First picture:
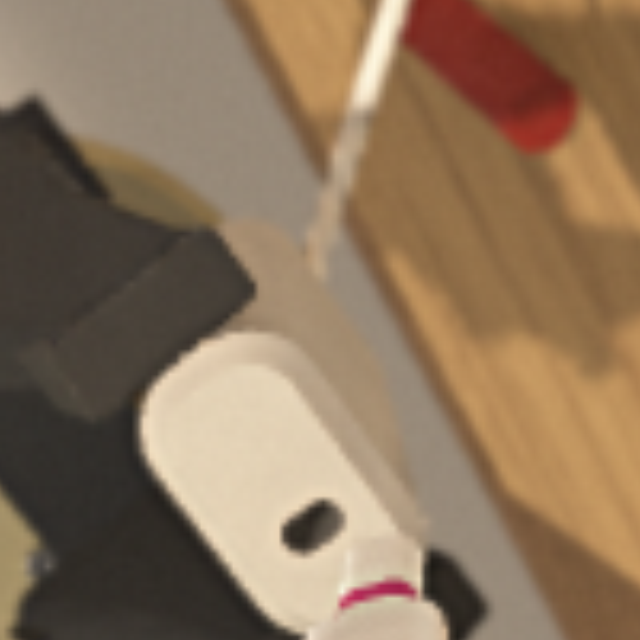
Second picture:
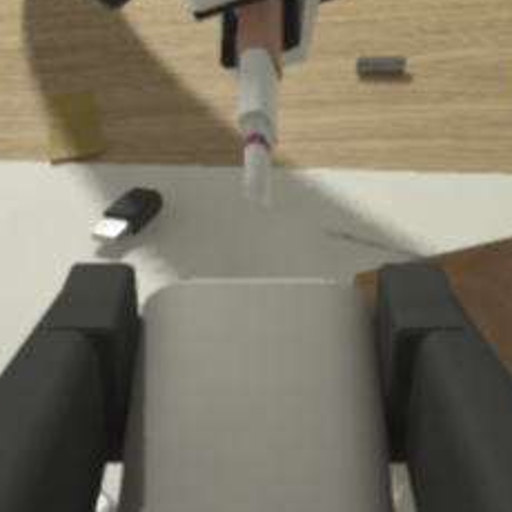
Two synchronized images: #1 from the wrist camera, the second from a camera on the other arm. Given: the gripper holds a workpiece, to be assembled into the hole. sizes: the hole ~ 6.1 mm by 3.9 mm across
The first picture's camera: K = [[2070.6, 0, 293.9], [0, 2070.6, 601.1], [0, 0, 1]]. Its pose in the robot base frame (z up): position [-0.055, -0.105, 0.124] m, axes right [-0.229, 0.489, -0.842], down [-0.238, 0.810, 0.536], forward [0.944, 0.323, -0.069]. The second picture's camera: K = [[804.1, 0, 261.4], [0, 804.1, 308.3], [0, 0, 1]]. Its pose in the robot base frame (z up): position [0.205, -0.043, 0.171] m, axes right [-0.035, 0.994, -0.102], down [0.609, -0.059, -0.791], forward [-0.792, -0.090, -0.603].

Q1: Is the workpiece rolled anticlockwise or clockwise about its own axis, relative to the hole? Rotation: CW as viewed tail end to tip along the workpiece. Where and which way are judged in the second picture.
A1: Clockwise

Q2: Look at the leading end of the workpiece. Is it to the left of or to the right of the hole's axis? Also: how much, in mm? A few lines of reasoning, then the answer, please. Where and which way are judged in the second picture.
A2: Tip at (257, 205), hole at (286, 311)
Gap along the axis ≈ 29.0 mm
Pushed straight in, it lands at (256, 348)
Its miss has a component of 30.0 px to the left
Scale that way ≈ 7.37 px/mm
Offset = 30.0 / 7.37 = 4.1 mm
=> 4.1 mm left

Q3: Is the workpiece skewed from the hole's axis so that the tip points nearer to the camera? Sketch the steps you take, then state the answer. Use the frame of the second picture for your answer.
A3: Tip at (257, 205)
30 mm back along its center line: (259, 77)
If it were straight, that would be at (257, 93)
The difference has a component of 16.8 px nearer to the camera
At about 4.61 px/mm, that's 16.8 / 4.61 = 3.6 mm
Its tail end leans asin(3.6 / 30) = 7° that way, so its tip points further from the camera
=> No

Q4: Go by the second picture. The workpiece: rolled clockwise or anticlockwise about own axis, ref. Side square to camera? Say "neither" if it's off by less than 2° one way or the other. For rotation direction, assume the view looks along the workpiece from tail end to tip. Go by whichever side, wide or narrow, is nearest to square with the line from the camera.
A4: Clockwise

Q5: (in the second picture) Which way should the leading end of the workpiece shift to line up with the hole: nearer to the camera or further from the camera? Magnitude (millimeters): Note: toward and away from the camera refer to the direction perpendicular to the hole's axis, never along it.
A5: 8.0 mm nearer

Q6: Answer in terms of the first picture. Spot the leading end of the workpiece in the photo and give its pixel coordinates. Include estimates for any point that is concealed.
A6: (383, 547)

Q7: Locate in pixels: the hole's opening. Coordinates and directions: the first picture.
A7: (313, 527)

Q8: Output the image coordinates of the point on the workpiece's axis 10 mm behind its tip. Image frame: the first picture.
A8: (379, 602)

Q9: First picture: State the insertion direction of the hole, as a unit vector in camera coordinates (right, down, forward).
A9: [-0.03, -0.34, 0.94]

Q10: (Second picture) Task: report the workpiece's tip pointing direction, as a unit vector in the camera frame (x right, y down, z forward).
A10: [-0.01, 0.84, -0.54]

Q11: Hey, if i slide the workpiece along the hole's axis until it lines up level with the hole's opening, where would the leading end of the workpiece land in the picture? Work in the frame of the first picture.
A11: (361, 442)

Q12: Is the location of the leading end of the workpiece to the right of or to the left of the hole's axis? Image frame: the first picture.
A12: Right

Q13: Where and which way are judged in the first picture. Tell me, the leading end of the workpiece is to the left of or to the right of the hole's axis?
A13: Right
